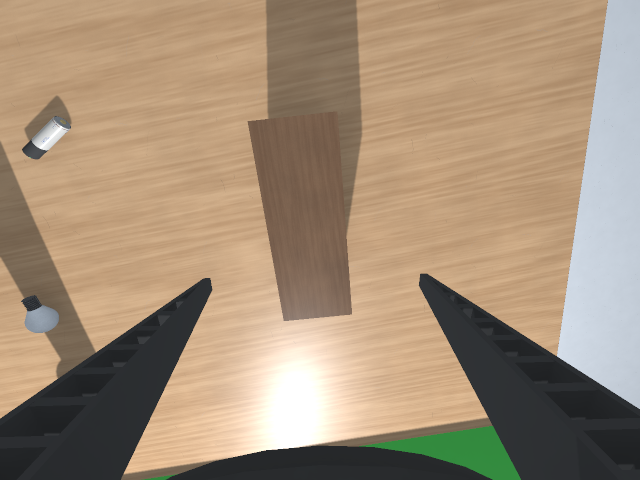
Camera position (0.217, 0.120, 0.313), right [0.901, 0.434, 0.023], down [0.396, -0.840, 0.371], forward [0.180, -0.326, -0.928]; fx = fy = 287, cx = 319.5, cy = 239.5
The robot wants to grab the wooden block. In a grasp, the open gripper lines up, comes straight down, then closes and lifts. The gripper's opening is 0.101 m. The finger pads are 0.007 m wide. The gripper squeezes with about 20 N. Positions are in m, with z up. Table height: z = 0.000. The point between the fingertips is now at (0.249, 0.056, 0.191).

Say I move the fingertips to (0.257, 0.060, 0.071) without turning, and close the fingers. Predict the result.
It's held firmly, and lifts cleanly.
